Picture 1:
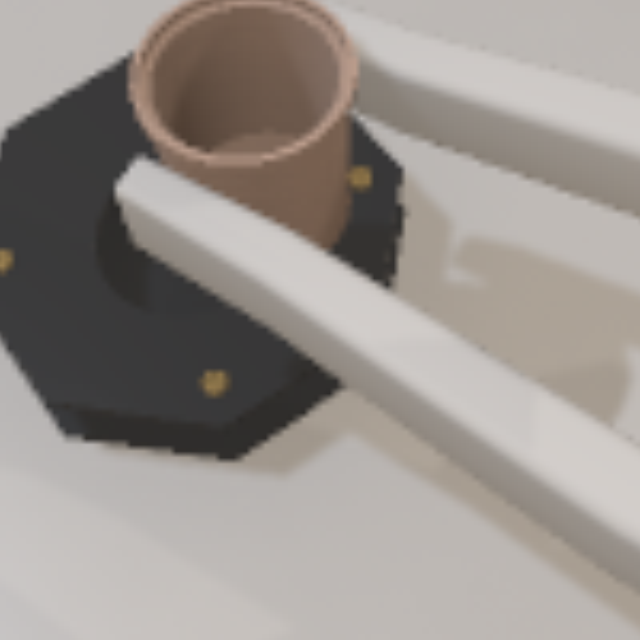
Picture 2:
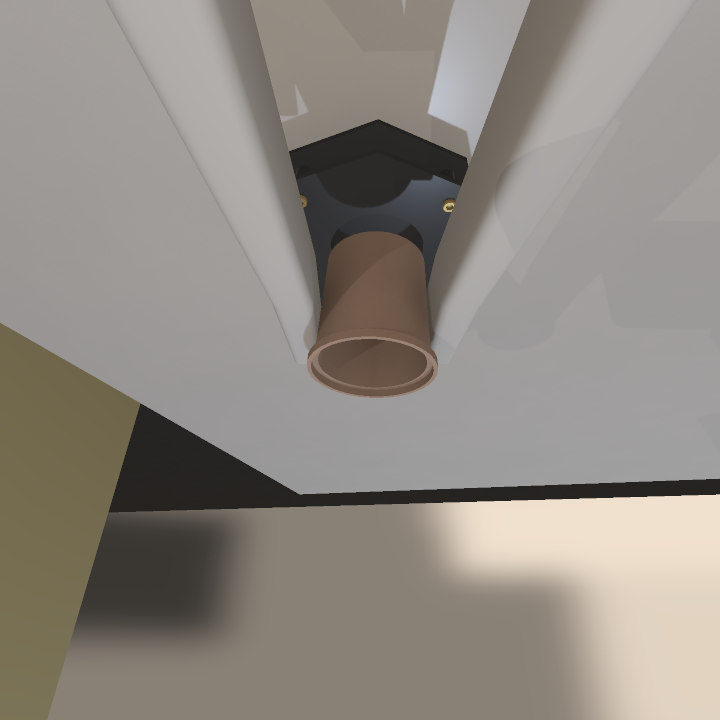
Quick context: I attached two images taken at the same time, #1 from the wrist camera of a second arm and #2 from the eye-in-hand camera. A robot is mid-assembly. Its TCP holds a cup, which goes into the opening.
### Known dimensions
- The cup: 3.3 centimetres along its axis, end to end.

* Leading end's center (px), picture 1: (263, 201)
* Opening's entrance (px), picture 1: (185, 234)
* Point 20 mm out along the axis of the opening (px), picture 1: (167, 171)
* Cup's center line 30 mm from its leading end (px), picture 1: (245, 83)
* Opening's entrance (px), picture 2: (376, 249)
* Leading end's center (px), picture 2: (375, 266)
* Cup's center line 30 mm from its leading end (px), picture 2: (372, 359)
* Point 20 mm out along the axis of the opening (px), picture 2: (376, 296)
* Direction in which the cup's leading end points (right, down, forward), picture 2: [0.05, -0.86, 0.50]
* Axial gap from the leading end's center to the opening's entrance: 24 mm
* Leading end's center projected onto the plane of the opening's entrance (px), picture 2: (376, 207)
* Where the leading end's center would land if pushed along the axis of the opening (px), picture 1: (278, 275)

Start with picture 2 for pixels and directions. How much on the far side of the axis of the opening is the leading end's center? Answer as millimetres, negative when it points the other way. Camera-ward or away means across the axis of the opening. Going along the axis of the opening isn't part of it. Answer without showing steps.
-19

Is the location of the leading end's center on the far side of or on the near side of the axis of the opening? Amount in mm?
Near side, 19 mm

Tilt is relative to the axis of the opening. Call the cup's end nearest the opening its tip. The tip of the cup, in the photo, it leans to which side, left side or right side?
right

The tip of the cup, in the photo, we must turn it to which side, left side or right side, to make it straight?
left
